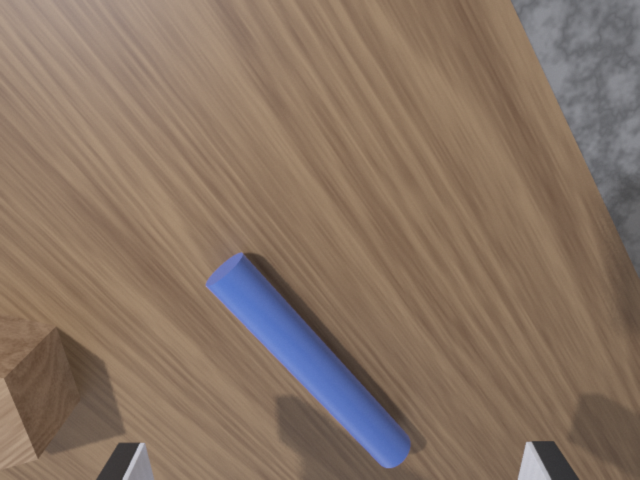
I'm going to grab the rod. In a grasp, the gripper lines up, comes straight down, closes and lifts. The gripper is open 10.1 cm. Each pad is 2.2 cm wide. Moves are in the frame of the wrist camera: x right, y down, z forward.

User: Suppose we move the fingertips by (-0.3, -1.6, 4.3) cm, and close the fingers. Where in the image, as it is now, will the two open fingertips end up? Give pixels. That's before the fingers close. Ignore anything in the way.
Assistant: (190, 366) and (458, 364)

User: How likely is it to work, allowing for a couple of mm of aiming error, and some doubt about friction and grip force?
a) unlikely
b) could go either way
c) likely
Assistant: c
